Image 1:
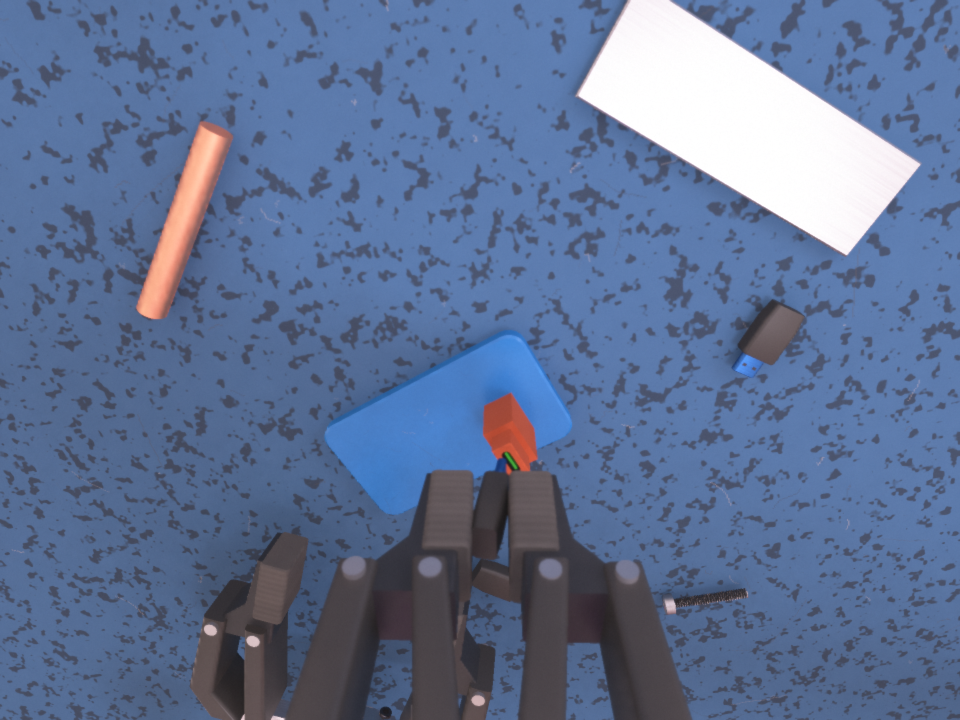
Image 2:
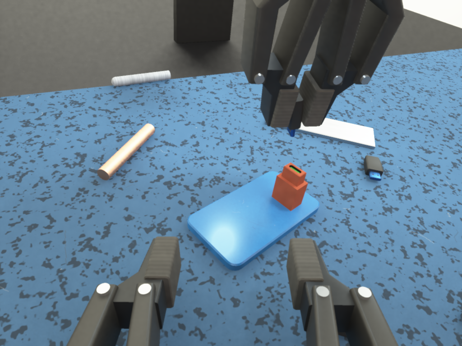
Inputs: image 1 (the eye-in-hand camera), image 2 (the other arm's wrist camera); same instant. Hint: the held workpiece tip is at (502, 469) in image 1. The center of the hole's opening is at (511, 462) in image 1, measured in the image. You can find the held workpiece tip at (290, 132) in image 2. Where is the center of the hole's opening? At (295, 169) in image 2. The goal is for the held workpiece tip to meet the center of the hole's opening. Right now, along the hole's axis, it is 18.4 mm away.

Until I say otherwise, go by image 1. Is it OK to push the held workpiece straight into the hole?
No. Tilt the held workpiece's rear end 10 degrees right and 6 degrees closer to the camera, pivoting on its tip. Roll it 31 degrees counterclockwise, as seen from its rear end. Move the held workpiece 2.6 mm right and 11.1 mm farther from the camera. Then slide it straight in.
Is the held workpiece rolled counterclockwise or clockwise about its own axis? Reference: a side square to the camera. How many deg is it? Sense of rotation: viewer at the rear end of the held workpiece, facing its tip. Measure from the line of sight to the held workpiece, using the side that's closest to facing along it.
10 degrees counterclockwise
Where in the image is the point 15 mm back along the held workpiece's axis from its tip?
(491, 511)
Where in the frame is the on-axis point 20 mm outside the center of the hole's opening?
(512, 506)
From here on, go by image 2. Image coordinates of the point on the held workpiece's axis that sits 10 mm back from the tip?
(292, 118)
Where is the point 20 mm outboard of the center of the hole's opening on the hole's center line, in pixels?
(303, 141)
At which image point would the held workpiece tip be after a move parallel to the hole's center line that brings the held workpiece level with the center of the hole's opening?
(284, 158)
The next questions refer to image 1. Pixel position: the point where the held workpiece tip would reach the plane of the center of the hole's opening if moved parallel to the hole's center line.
(501, 431)
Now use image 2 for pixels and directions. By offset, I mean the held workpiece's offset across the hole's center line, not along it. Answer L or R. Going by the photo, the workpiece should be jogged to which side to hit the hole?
R
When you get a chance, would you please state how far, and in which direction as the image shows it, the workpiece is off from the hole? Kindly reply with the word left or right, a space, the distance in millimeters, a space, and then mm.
left 8.0 mm
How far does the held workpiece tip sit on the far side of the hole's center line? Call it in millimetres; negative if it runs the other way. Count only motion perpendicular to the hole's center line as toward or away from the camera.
8.2
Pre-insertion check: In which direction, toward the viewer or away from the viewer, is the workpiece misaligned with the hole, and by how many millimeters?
Away from the viewer, 8.2 mm
